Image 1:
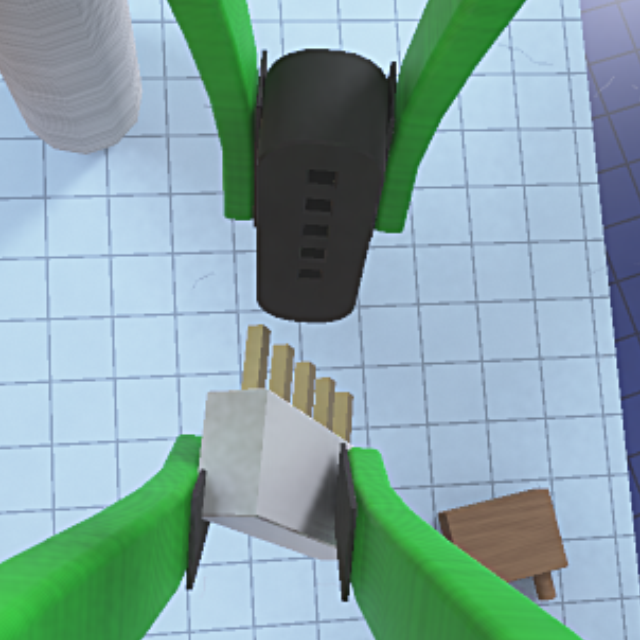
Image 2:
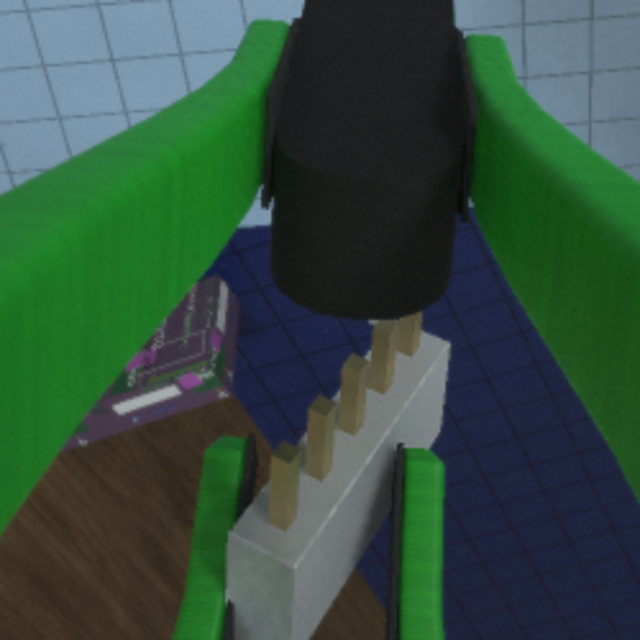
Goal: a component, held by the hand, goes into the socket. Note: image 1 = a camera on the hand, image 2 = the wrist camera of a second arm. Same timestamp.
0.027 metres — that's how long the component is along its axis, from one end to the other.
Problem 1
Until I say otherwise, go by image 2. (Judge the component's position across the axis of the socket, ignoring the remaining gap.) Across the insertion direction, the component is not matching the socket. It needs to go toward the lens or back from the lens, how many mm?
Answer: Back from the lens, 2.2 mm.

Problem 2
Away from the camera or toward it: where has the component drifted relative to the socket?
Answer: Toward it

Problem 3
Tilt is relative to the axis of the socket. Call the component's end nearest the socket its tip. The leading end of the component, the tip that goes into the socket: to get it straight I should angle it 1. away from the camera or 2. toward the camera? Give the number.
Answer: 1
